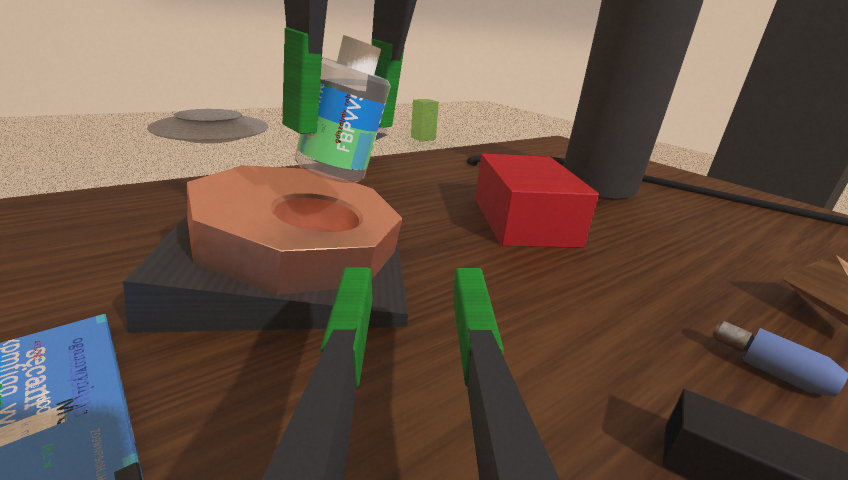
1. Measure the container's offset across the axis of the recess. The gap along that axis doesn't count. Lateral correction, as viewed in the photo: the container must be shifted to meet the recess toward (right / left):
Left
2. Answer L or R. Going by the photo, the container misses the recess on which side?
R
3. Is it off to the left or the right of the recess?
right
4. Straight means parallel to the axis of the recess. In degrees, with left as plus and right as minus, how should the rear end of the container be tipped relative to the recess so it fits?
+6°
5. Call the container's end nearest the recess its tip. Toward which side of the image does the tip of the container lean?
Left
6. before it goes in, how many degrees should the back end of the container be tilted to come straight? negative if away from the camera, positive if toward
+3°
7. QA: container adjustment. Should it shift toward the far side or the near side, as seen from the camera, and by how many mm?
Near side, 7 mm
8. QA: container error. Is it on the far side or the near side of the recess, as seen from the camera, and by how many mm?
Far side, 7 mm
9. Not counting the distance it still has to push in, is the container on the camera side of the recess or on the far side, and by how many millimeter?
On the far side, 7 mm.
